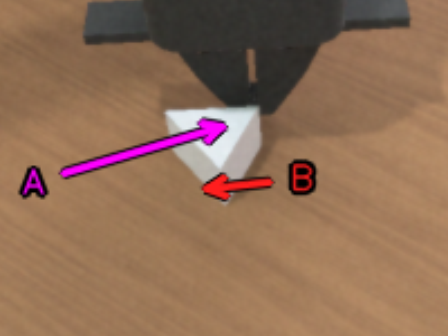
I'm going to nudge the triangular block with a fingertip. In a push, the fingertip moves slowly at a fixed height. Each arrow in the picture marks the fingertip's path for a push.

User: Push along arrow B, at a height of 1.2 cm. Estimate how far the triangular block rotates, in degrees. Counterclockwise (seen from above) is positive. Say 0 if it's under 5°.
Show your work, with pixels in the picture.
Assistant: The push goes from (269, 182) to (207, 188).
In the picture, it goes mostly left.
The center of mass is at (217, 147).
The push's line passes below the center of mass.
Pushing left, below the center of mass, turns it clockwise.
Answer: -41
